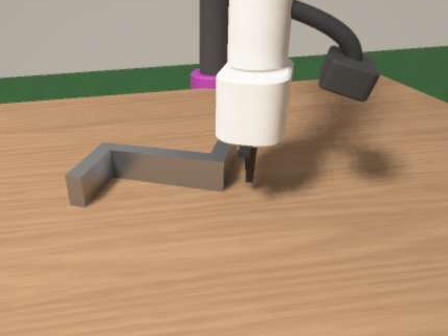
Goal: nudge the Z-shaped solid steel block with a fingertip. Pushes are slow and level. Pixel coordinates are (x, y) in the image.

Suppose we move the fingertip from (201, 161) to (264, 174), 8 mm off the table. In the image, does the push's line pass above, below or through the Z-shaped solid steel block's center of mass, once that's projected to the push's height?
Above it

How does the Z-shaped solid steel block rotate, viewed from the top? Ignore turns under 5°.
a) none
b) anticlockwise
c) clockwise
c
